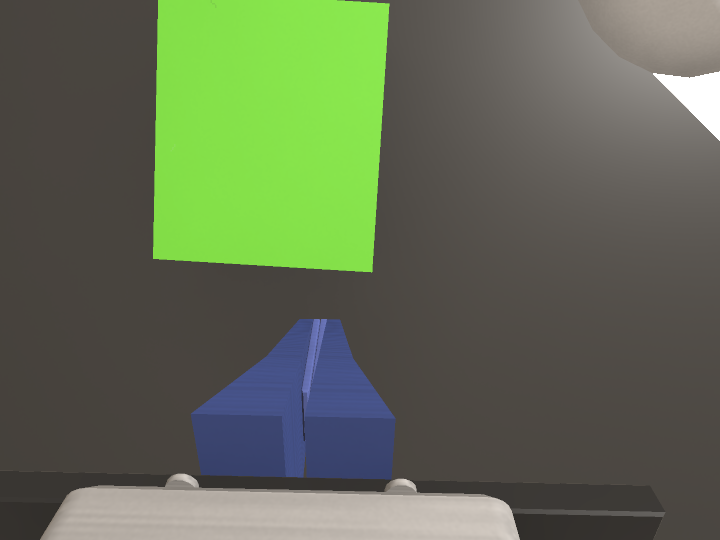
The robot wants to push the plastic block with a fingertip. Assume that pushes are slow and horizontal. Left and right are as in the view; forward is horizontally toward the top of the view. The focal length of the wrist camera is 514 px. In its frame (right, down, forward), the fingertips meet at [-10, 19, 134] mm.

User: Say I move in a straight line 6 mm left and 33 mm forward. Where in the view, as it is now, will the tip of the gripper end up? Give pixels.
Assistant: [296, 212]

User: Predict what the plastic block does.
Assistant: It slides along with almost no turn.
